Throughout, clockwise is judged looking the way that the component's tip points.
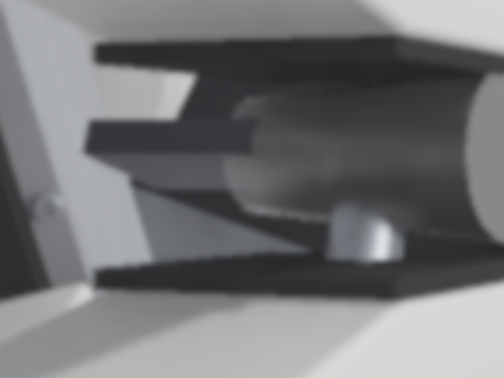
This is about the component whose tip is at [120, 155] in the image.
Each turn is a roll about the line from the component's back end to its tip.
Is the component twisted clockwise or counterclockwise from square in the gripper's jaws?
Clockwise
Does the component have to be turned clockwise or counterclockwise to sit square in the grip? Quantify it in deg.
Counterclockwise, 16°
